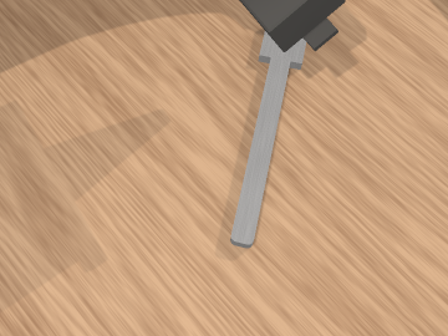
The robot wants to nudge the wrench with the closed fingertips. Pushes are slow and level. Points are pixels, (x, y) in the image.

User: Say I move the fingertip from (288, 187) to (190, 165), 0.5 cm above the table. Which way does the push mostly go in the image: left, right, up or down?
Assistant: left

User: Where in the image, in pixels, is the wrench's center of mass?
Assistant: (268, 115)

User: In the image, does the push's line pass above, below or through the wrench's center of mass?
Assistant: Below it

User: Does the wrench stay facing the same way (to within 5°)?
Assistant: No
